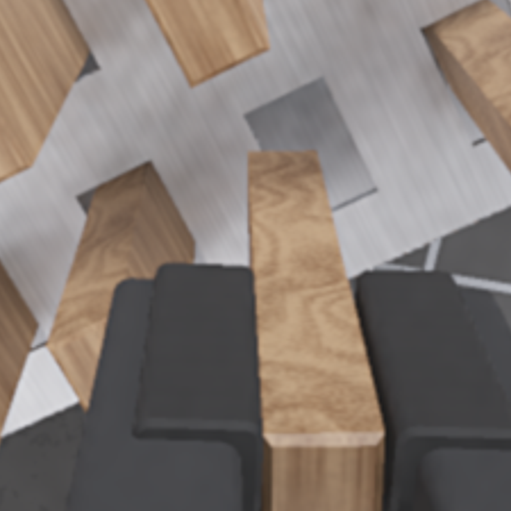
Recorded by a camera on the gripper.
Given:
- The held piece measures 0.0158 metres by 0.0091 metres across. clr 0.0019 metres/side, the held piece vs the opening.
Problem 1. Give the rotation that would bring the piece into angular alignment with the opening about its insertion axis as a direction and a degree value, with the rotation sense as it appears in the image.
anticlockwise 26 deg
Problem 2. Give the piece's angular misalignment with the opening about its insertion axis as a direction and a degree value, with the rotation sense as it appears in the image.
clockwise 26 deg
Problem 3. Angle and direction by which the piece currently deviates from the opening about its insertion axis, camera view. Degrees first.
26° clockwise
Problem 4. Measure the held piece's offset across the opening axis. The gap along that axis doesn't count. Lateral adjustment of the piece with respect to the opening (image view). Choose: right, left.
Right
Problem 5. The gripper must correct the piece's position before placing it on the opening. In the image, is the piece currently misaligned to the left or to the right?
To the left
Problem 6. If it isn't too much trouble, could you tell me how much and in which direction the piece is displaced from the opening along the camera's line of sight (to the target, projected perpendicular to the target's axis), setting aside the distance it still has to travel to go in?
1 mm away from the camera
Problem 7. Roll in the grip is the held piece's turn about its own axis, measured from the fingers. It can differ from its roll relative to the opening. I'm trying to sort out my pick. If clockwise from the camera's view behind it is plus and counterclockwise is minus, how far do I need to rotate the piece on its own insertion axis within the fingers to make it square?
3°
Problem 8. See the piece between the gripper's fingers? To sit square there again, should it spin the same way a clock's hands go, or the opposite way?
It should spin the same way as a clock's hands, by 3°.
